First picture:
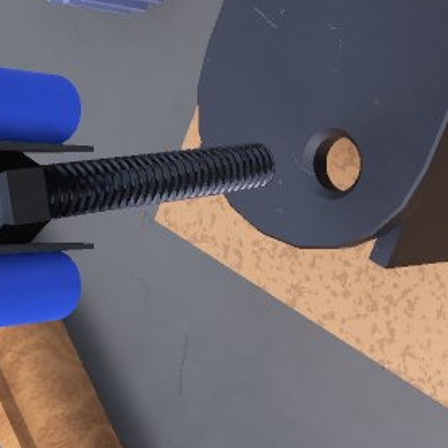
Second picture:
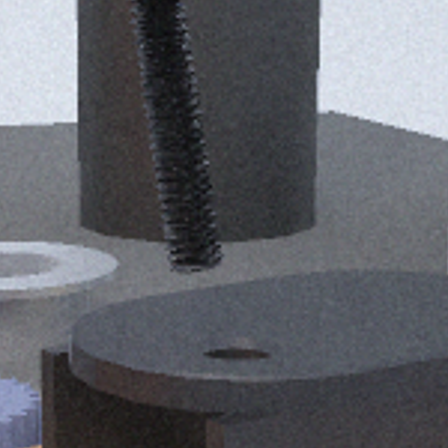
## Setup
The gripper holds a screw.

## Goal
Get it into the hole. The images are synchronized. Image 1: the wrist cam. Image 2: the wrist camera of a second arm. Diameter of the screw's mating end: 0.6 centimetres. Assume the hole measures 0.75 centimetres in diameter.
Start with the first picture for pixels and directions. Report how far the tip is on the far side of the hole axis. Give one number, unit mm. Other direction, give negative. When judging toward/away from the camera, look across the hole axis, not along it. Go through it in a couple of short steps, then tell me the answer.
The first picture: tip at x=259, y=165, hole at x=331, y=163
The second picture: tip at x=196, y=265, hole at x=237, y=348
Let g be the gap along the axis, d the offset away from the first picture's camera, and s the offset downward in the first picture
s ≈ 0.4 mm
In the first picture it looks 8.9 mm out along the axis: 0.59 g + 0.81 d = 8.9
In the second picture it looks 8.7 mm out along the axis: 0.97 g + 0.12 d - 0.23 s = 8.7
Solving: g = 8.5 mm, d = 4.8 mm
Final answer: 4.8
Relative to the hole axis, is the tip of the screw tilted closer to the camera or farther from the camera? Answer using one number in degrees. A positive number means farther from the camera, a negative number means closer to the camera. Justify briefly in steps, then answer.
If it were straight, the screw would be seen about 40° from end-on
It's seen about 46° from end-on
Its back end leans 46 - 40 = 6° farther from the camera, so its tip points closer to the camera
Final answer: -6
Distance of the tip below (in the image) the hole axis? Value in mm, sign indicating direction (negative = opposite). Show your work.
Tip at x=259, y=165, hole at x=331, y=163
Gap along the axis ≈ 8.5 mm
Pushed straight in, it lands at x=301, y=165
Its miss has a component of 2.7 px down in the image
Scale that way ≈ 7.53 px/mm
Offset = 2.7 / 7.53 = 0.4 mm
Final answer: 0.4
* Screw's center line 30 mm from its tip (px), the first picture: x=43, y=192
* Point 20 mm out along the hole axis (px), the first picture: x=226, y=161
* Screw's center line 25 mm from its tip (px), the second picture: x=161, y=31
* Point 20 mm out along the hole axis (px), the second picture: x=239, y=160
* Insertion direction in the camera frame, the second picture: [0.02, 0.97, 0.23]
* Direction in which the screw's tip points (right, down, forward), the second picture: [0.17, 0.95, 0.25]
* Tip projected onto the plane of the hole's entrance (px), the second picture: x=195, y=343
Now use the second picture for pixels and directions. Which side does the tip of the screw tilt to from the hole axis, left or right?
Right
